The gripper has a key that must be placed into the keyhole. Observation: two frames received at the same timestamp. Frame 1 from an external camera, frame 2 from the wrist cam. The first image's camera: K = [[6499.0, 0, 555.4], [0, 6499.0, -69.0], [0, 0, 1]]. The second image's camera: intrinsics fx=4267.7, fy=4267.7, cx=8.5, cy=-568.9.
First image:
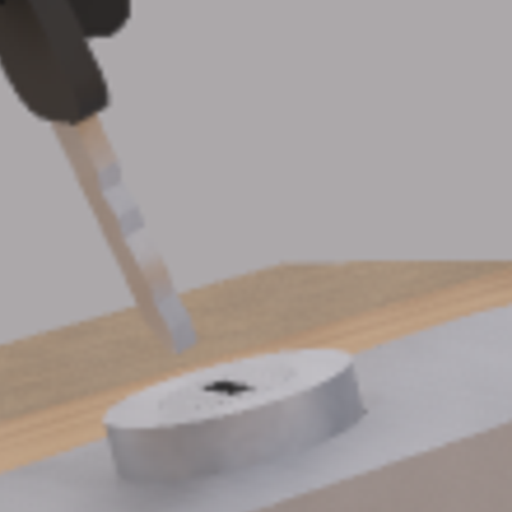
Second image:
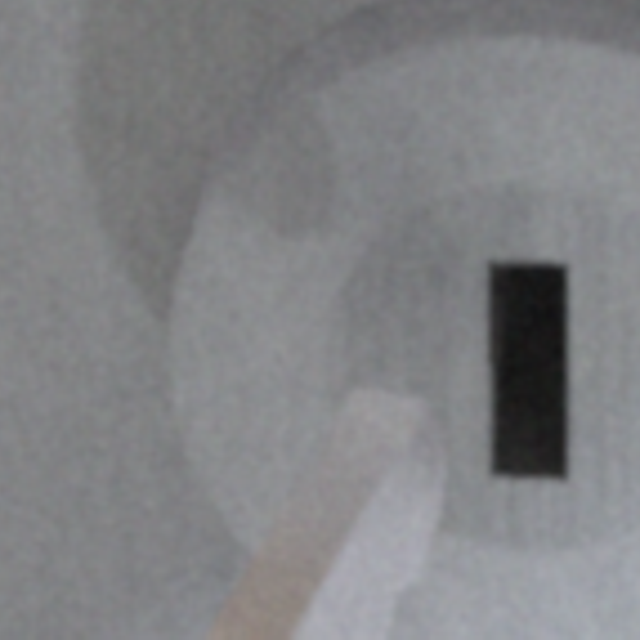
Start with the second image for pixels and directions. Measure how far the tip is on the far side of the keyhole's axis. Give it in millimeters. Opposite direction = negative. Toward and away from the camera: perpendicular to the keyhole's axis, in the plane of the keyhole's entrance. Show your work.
The second image: tip at [412, 458], keyhole at [528, 370]
The first image: tip at [183, 347], keyhole at [227, 388]
Let g be the gap along the axis, d the offset away from the second image's camera, and s the offset to the right in the second image
s ≈ -3.6 mm
In the second image it looks 3.2 mm out along the axis: 0.48 g + 0.88 d + 0.02 s = 3.2
In the first image it looks 4.9 mm out along the axis: 0.98 g - 0.19 d + 0.06 s = 4.9
Solving: g = 5.4 mm, d = 0.8 mm
=> 0.8

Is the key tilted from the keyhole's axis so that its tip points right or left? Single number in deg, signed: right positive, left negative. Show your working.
Tip at [412, 458]
10 mm back along its center line: [325, 613]
If it were straight, that would be at [391, 621]
The difference has a component of 66.7 px left
At about 32.58 px/mm, that's 66.7 / 32.58 = 2.0 mm
Its rear end leans asin(2.0 / 10) = 12° that way, so its tip points right
=> 12

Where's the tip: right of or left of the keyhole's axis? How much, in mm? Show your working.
Tip at [412, 458], keyhole at [528, 370]
Gap along the axis ≈ 5.3 mm
Pushed straight in, it lands at [422, 379]
Its miss has a component of 105.0 px left
Scale that way ≈ 29.54 px/mm
Offset = 105.0 / 29.54 = 3.6 mm
=> Left, 3.6 mm

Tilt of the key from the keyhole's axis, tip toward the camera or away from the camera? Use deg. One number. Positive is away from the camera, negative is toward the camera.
-1

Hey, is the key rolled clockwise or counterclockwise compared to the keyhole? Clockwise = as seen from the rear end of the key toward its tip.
Clockwise

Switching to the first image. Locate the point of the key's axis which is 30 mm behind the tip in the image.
[52, 72]

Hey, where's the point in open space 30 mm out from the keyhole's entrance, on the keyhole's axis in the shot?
[153, 91]

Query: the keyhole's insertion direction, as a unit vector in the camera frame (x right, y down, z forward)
[0.23, 0.96, 0.14]

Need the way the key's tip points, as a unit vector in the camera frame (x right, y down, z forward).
[0.40, 0.89, 0.22]

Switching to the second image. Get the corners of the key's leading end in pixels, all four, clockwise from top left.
[378, 419], [448, 433], [445, 496], [376, 483]

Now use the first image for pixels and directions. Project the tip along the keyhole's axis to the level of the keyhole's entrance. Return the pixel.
[196, 399]

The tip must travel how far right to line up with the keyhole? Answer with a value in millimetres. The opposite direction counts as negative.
3.2
